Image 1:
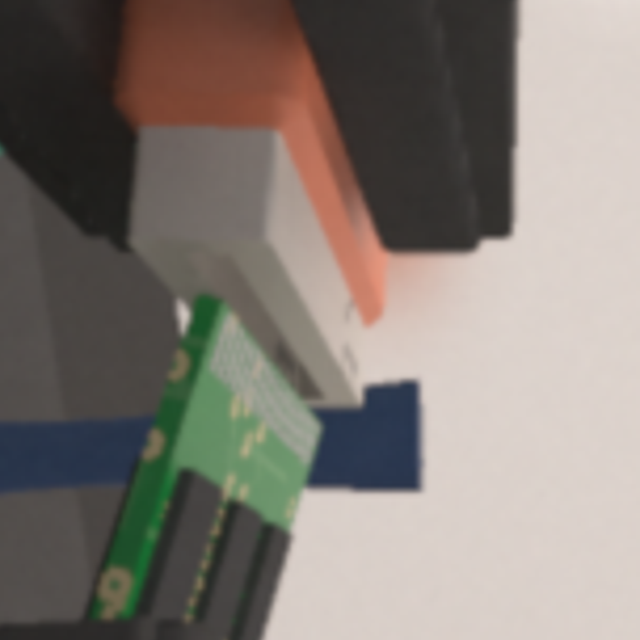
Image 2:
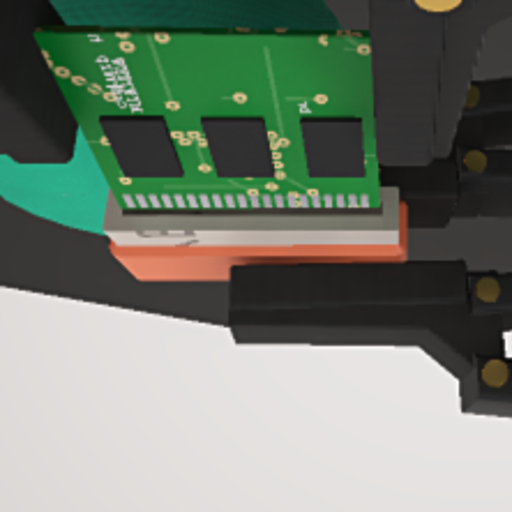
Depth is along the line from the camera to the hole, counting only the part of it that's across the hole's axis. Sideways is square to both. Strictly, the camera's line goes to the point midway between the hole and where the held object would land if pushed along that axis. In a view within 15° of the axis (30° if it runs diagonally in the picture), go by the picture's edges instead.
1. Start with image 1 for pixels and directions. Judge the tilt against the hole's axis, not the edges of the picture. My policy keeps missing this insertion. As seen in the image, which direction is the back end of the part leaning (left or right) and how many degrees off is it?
Left, 12.2 degrees
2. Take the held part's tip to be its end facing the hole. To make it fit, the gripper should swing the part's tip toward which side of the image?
Left
